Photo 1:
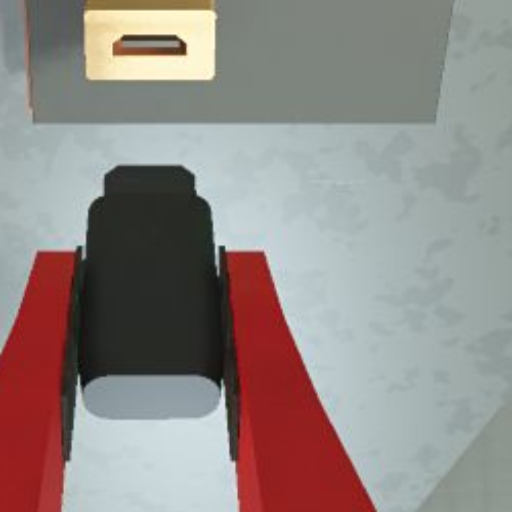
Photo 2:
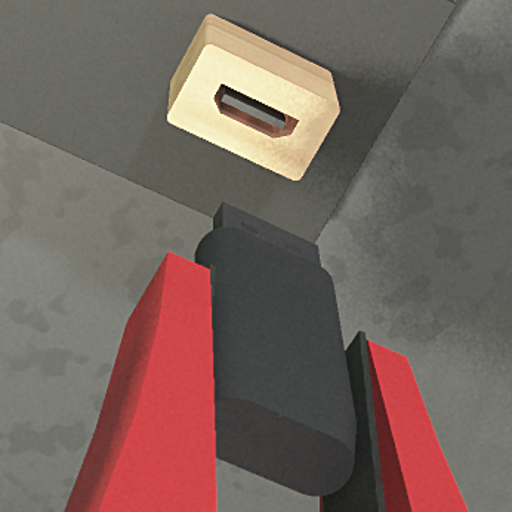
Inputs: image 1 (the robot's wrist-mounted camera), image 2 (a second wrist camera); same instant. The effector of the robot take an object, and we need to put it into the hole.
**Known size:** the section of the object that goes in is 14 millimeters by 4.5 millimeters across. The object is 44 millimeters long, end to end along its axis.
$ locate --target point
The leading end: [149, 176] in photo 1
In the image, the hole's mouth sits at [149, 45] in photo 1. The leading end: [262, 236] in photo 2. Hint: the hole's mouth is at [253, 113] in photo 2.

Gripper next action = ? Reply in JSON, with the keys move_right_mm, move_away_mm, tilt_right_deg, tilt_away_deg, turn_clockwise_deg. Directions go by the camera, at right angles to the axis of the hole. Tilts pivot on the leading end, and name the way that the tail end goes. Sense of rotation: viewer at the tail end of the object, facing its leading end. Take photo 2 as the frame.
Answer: {"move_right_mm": 0.0, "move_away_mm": 0.0, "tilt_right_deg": 0, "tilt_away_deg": 0, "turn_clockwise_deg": 0}

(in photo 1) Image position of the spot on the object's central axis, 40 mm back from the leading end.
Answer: [151, 373]

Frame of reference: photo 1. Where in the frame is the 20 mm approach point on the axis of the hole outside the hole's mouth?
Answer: [149, 101]

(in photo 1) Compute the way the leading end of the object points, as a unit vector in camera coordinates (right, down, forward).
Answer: [-0.01, -0.47, 0.88]

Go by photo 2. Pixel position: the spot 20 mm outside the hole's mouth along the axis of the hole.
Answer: [257, 166]

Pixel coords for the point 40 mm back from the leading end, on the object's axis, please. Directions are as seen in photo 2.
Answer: [274, 424]

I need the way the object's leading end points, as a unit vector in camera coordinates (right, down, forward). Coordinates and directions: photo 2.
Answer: [-0.04, -0.31, 0.95]

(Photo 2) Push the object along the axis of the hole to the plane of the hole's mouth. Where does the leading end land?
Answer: [253, 113]

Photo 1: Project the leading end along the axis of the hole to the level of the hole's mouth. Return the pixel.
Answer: [150, 45]
